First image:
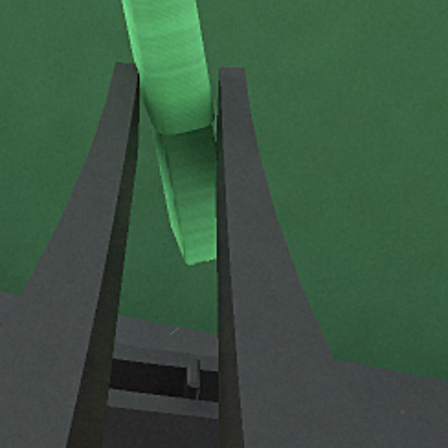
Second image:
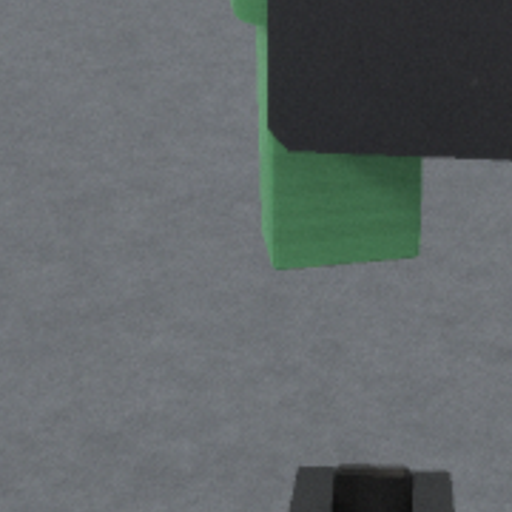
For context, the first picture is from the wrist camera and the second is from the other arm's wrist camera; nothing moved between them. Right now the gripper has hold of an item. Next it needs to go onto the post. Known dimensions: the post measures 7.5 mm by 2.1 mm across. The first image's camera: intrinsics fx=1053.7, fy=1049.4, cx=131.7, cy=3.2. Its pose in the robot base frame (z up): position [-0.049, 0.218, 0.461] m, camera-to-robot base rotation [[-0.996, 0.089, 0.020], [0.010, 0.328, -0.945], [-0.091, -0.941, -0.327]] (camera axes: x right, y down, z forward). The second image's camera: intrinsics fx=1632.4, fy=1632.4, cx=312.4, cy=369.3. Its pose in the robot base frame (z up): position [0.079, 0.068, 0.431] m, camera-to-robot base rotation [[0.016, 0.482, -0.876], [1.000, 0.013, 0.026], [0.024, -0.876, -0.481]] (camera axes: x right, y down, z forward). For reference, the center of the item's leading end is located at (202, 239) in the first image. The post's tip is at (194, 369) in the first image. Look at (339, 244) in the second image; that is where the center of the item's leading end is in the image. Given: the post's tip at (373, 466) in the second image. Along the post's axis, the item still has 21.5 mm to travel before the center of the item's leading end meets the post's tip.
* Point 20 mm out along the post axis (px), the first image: (210, 262)
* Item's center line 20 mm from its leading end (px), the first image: (180, 124)
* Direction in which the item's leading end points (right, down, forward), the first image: [0.18, 0.94, 0.29]
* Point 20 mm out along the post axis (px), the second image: (380, 258)
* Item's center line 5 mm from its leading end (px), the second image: (339, 194)
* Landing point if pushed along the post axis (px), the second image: (334, 470)
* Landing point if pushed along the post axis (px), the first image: (185, 353)
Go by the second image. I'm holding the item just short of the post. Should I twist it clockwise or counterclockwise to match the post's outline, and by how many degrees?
Clockwise, 13 degrees.
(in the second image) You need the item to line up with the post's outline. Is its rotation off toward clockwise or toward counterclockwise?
It's off toward counterclockwise.
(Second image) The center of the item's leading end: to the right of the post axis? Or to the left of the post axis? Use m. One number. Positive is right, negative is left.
-0.004
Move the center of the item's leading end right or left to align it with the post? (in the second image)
Right
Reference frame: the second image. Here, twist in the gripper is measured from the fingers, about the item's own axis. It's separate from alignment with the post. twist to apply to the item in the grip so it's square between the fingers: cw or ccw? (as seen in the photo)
cw
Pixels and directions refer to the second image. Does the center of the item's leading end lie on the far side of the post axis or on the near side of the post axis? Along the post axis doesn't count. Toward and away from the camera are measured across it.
Near side
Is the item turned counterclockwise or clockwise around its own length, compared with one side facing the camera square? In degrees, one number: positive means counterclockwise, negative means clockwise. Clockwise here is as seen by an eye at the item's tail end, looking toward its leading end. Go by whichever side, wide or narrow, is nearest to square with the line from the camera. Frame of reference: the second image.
10
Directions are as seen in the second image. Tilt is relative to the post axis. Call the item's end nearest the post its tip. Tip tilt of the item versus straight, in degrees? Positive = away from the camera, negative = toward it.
+17°
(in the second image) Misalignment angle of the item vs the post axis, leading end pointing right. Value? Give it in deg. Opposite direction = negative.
1
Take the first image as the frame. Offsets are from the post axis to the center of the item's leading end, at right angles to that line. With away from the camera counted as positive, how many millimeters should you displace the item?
-4 mm
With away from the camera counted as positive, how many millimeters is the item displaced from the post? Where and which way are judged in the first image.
4 mm
